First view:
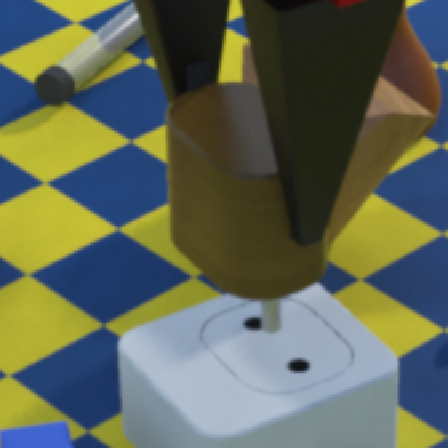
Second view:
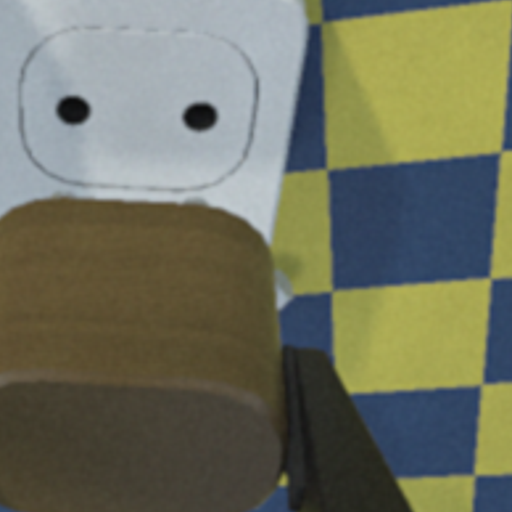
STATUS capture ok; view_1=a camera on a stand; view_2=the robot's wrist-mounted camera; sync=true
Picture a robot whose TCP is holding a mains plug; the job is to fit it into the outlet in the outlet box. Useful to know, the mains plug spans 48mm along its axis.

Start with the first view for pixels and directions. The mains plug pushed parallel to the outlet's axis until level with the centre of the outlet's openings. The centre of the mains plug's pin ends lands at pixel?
(249, 353)
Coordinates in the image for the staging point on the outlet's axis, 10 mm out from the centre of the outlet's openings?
(276, 308)
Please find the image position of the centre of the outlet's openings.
(276, 344)
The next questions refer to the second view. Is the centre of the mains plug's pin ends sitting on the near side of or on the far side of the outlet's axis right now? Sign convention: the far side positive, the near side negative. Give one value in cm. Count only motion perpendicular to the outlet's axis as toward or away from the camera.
+0.7
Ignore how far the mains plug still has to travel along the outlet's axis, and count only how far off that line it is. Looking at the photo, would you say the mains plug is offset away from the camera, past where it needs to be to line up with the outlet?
Yes
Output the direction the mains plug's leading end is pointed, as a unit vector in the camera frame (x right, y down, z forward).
[0.09, -0.68, 0.73]
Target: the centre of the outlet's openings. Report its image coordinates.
(136, 113)
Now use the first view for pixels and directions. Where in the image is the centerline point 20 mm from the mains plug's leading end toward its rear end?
(247, 233)
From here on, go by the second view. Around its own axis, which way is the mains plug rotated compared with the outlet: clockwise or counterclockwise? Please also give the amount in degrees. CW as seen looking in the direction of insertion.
0.5° counterclockwise
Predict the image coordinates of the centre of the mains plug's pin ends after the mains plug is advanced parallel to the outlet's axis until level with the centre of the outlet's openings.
(131, 151)
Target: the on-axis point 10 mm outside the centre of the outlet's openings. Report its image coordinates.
(134, 153)
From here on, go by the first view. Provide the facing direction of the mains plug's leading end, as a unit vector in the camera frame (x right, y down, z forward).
[-0.01, 0.80, 0.60]
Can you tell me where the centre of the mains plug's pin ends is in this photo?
(248, 307)
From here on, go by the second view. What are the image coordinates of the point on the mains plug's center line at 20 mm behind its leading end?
(123, 296)
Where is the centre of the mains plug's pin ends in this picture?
(129, 203)
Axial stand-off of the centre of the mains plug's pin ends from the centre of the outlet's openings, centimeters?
1.3 cm
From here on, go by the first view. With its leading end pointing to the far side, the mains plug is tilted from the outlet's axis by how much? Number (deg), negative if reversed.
0.0
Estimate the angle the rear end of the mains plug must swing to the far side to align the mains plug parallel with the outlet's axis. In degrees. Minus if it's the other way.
0.0
